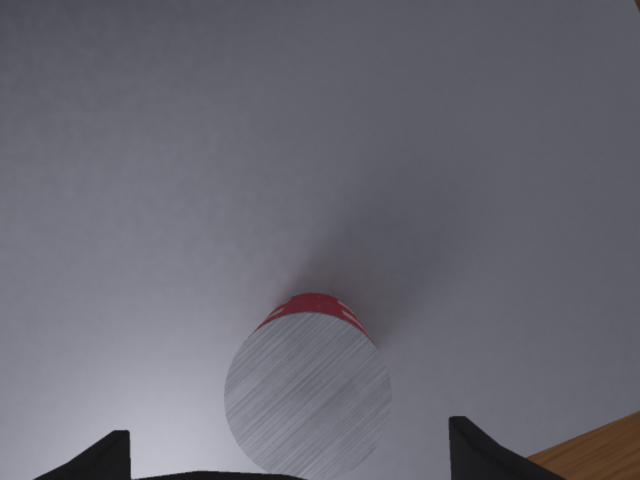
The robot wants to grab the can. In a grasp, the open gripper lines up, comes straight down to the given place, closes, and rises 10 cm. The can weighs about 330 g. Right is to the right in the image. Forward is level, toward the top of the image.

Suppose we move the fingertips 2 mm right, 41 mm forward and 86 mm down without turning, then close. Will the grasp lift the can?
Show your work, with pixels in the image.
Open fingertips: (208, 294) and (403, 286)
Their height above the table: 101 mm
Way in: clear.
The fingers overlap it by 21 mm from their tips.
They meet a corner or a slope.
That's too steep for friction to hold.
Answer: No

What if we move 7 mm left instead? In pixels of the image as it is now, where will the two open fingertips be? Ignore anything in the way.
(103, 471) and (423, 458)

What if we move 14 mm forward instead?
(131, 418) and (449, 405)
